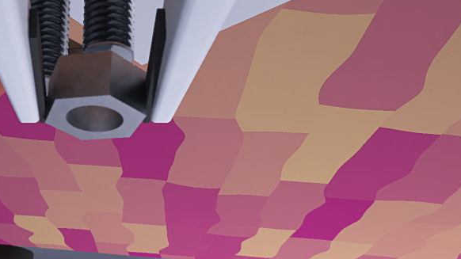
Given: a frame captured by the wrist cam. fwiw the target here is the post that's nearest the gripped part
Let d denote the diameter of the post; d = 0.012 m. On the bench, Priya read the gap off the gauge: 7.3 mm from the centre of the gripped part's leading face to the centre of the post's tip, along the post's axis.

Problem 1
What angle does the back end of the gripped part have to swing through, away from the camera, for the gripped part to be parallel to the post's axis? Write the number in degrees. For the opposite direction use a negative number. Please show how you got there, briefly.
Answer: If it were straight, the gripped part would be seen about 59° from end-on
It's seen about 60° from end-on
Its back end leans 60 - 59 = 1° farther from the camera, so its leading end points closer to the camera
=> -1
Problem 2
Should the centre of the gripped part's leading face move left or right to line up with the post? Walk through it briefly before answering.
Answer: Leading end at (97,76), post at (108,58)
Gap along the axis ≈ 7.3 mm
Pushed straight on, it lands at (98,47)
Its miss has a component of 10.2 px left
Scale that way ≈ 4.5 px/mm
Offset = 10.2 / 4.5 = 2.3 mm
=> Right
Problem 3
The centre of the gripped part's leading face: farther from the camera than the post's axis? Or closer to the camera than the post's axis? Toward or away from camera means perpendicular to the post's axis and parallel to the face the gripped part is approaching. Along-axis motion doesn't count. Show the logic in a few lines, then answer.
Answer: Leading end at (97,76), post at (108,58)
Gap along the axis ≈ 7.3 mm
Pushed straight on, it lands at (98,47)
Its miss has a component of 10.9 px closer to the camera
Scale that way ≈ 2.52 px/mm
Offset = 10.9 / 2.52 = 4.3 mm
=> Closer
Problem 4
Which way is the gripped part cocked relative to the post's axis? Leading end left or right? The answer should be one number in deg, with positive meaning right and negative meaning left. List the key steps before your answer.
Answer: Leading end at (97,76)
10 mm back along its center line: (94,118)
If it were straight, that would be at (96,118)
The difference has a component of 1.6 px left
At about 4.74 px/mm, that's 1.6 / 4.74 = 0.3 mm
Its back end leans asin(0.3 / 10) = 2° that way, so its leading end points right
=> 2
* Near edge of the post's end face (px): (108,43)
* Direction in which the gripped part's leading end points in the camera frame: [0.06, -0.95, 0.30]
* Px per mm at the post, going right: 4.4
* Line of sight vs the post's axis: 58°
